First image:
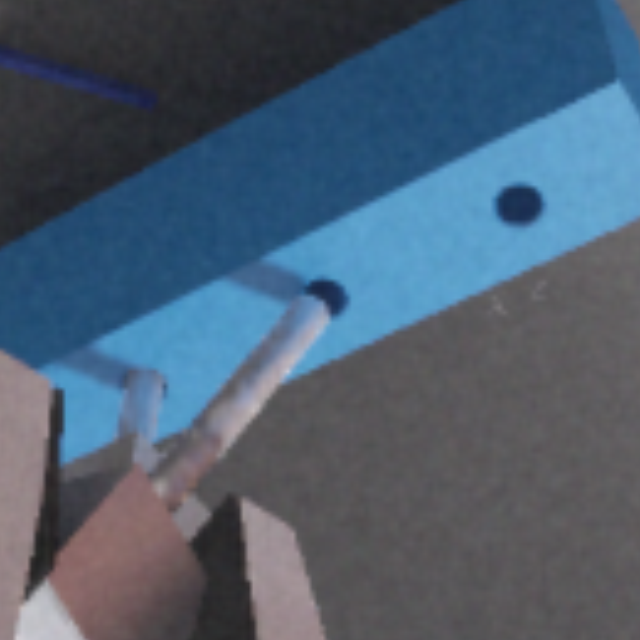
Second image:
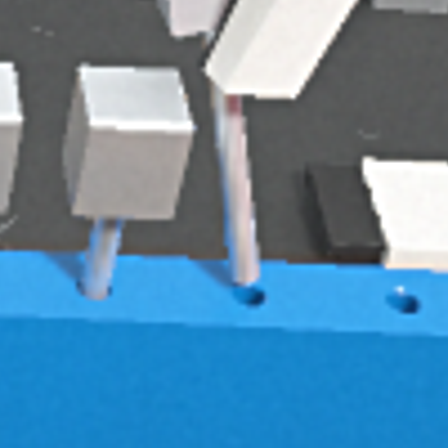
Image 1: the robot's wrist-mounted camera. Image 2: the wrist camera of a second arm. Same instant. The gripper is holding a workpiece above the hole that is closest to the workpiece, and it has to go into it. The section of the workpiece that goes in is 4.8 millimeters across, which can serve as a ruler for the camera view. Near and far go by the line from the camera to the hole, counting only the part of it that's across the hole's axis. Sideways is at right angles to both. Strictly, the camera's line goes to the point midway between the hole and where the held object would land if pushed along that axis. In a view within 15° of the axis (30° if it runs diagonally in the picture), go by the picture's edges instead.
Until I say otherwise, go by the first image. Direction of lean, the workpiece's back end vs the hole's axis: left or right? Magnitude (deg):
left, 20.8°
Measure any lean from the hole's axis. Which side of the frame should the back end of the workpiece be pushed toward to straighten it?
Right
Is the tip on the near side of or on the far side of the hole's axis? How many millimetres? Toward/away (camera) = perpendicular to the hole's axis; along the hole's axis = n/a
near side, 0.1 mm
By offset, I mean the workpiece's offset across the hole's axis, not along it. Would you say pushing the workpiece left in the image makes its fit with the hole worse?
Yes
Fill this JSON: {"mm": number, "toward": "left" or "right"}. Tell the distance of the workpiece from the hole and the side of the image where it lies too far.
{"mm": 1.5, "toward": "left"}
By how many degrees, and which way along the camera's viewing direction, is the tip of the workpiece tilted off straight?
4.1° away from the camera
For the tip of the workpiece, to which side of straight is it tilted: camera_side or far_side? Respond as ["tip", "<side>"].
["tip", "far_side"]
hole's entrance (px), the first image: (323, 299)
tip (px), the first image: (310, 312)
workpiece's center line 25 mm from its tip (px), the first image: (218, 423)
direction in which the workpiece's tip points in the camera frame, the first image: [0.48, -0.52, 0.71]
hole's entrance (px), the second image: (249, 294)
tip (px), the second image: (245, 277)
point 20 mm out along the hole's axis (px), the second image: (275, 201)
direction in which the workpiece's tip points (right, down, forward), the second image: [0.21, 0.88, 0.43]
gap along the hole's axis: 3.0 mm
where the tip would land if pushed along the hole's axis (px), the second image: (241, 290)
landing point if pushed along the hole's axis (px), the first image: (311, 298)
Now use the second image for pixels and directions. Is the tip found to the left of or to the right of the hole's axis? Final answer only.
left
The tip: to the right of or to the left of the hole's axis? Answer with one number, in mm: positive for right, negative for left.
-1.4
